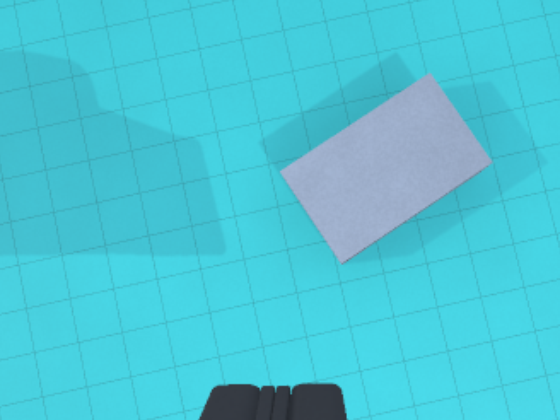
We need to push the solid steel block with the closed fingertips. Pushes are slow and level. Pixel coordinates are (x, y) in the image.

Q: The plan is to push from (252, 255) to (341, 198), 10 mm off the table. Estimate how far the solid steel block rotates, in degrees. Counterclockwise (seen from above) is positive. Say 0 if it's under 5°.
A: 0
